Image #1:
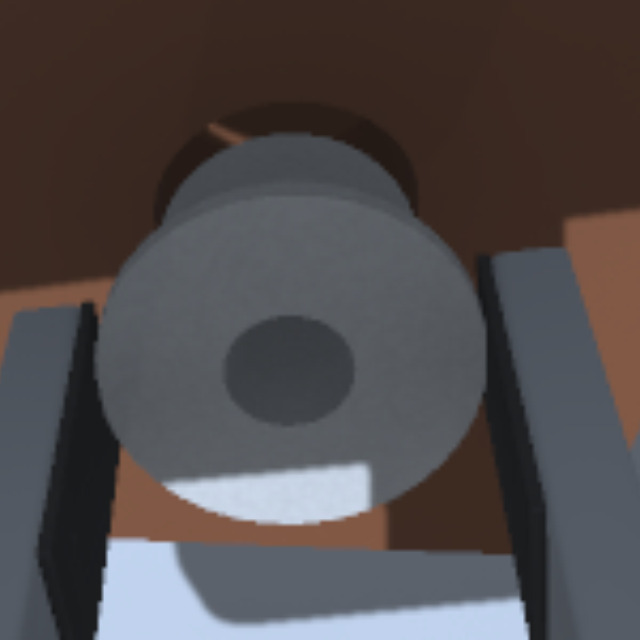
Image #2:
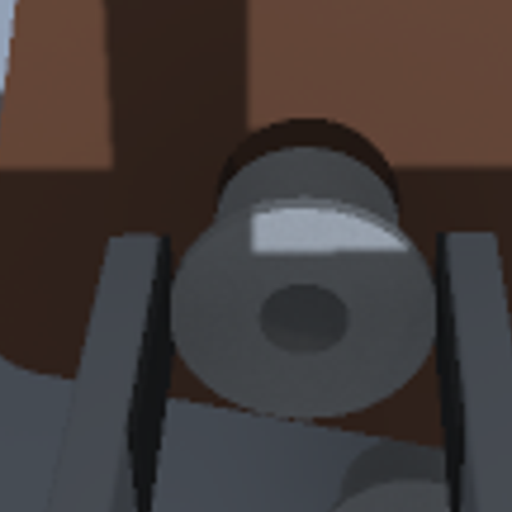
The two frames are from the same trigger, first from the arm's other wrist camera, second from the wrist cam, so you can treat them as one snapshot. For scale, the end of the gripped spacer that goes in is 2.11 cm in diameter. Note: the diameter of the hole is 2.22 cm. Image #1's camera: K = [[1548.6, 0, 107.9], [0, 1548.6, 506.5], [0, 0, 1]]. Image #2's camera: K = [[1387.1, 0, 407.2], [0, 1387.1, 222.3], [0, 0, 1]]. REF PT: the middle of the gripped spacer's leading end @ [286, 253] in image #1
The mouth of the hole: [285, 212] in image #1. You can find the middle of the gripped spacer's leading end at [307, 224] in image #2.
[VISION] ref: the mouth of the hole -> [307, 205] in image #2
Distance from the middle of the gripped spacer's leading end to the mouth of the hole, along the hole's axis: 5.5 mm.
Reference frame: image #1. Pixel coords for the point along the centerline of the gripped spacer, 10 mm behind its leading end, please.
[288, 317]
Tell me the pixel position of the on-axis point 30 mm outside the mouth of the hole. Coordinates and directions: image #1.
[304, 481]
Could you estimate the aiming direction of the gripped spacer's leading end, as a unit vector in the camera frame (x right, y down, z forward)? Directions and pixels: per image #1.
[0.08, -0.62, 0.78]
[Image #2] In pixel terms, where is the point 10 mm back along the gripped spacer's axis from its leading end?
[305, 276]
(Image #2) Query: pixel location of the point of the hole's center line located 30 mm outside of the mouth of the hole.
[297, 316]
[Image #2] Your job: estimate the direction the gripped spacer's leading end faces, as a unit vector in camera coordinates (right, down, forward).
[-0.04, -0.57, 0.82]
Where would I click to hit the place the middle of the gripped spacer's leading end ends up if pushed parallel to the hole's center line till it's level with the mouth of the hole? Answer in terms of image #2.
[308, 206]
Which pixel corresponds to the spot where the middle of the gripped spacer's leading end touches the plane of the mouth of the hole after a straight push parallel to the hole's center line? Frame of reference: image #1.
[283, 210]
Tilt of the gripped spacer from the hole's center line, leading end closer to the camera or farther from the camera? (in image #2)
closer
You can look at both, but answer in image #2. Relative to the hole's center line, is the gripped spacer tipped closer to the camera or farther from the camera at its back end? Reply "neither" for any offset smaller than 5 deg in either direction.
farther
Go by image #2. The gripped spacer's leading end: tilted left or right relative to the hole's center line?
left
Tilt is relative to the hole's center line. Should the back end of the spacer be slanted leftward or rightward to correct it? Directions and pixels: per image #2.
It should be slanted leftward.
